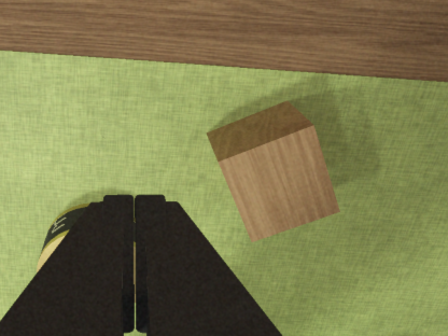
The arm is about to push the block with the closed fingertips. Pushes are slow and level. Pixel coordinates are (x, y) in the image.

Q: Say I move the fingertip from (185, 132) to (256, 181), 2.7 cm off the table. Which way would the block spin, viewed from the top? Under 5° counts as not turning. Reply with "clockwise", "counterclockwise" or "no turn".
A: counterclockwise
